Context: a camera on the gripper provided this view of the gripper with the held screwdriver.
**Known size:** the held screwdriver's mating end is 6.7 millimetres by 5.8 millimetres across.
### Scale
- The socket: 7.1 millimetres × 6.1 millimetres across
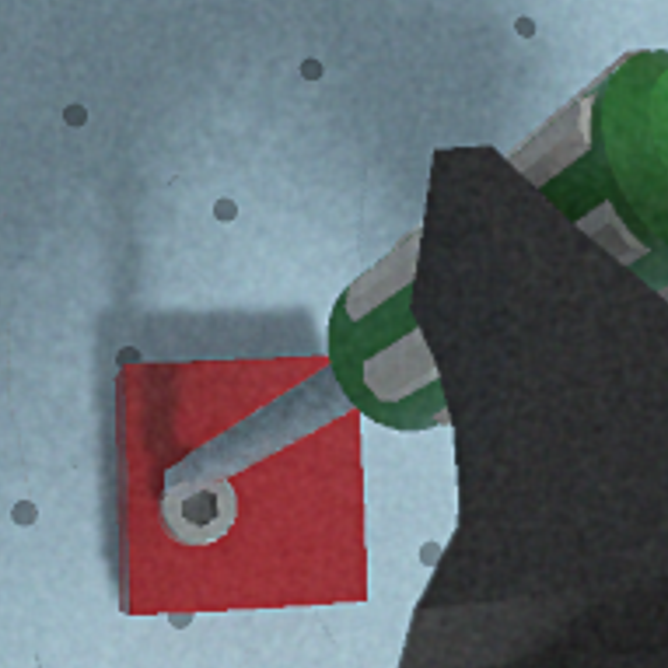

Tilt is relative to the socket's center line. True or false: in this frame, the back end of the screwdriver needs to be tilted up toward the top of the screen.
False
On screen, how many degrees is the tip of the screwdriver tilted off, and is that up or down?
7°, down
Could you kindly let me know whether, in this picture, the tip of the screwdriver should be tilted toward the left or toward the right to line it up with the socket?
The tip should be tilted toward the right.
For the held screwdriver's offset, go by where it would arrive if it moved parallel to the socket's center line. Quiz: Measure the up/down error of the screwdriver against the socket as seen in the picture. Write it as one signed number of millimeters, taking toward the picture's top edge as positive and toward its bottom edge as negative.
+4.4 mm
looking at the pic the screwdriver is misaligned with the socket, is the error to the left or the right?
to the left
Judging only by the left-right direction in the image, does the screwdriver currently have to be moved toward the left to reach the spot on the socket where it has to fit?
No
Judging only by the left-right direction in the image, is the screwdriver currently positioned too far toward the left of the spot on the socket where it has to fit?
Yes
